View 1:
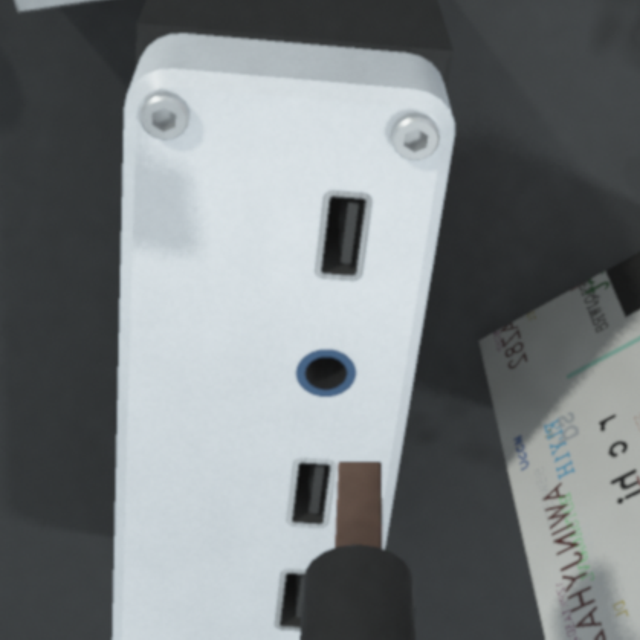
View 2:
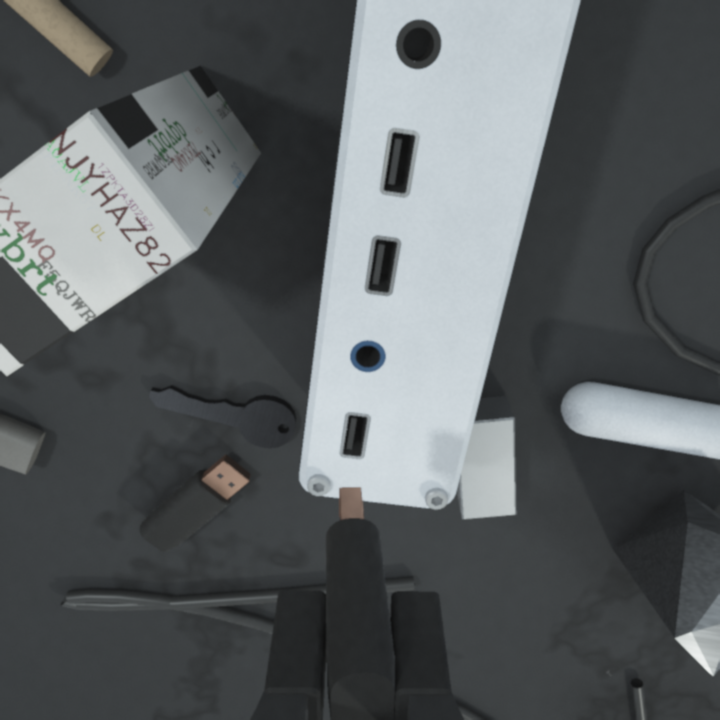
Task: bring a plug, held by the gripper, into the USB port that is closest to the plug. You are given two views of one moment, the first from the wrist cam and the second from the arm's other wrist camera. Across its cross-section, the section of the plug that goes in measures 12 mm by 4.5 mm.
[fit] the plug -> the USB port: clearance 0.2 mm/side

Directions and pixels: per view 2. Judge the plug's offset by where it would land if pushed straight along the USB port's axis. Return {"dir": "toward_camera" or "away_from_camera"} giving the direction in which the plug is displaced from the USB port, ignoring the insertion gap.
{"dir": "toward_camera"}

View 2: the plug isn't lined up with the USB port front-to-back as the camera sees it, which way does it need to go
back, away from the camera

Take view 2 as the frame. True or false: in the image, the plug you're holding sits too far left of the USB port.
True

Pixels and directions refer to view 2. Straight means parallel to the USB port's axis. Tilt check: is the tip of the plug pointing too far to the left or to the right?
left

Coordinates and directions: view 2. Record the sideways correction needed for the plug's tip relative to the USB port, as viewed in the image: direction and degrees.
Right, 3°

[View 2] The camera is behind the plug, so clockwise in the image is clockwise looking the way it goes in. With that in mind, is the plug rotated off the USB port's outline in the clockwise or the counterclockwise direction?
It's rotated off in the counterclockwise direction.

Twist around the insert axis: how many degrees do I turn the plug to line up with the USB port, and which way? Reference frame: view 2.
8°, clockwise
